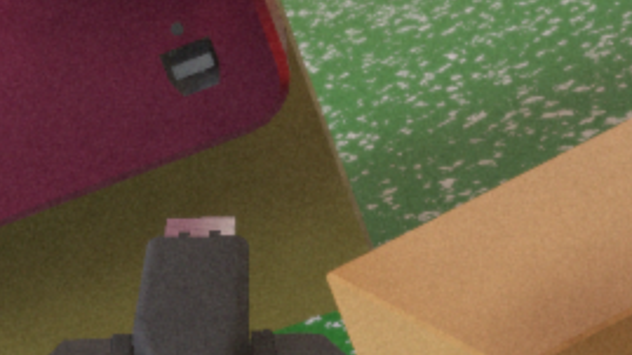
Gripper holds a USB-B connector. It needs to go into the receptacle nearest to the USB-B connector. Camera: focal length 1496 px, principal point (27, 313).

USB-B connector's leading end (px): (201, 245)
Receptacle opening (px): (192, 67)
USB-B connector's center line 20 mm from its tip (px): (196, 310)
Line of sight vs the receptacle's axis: 14 degrees
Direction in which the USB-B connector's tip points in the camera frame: [0.13, -0.39, 0.91]
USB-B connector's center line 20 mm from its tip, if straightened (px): (196, 310)
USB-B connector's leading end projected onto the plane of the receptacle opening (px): (212, 105)
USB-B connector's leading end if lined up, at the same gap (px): (175, 197)
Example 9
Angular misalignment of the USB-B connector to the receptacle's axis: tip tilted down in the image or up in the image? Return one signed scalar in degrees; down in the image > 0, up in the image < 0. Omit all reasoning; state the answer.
0
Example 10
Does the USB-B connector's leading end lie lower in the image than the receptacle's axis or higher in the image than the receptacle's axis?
Lower
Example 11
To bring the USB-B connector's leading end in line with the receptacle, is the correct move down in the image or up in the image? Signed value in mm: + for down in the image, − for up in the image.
-6.0
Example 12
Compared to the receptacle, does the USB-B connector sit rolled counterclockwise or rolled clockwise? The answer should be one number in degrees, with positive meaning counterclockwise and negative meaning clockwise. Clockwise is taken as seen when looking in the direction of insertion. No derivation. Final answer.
-20
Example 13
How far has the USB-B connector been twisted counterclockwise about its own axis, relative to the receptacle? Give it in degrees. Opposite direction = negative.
-20
